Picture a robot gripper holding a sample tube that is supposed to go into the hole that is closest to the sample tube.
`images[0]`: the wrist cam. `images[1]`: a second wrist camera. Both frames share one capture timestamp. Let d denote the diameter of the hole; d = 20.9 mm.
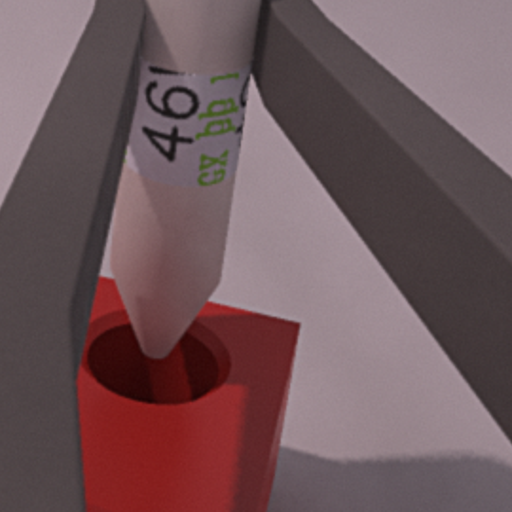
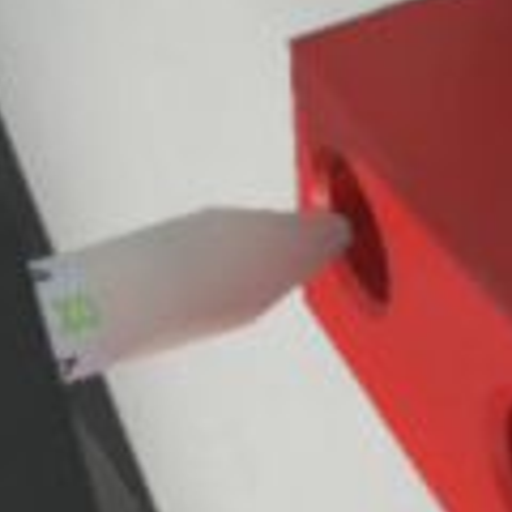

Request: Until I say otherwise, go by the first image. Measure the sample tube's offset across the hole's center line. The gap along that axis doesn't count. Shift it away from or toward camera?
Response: Toward

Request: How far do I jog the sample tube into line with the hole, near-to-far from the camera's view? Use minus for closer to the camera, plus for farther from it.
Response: -0.9 mm
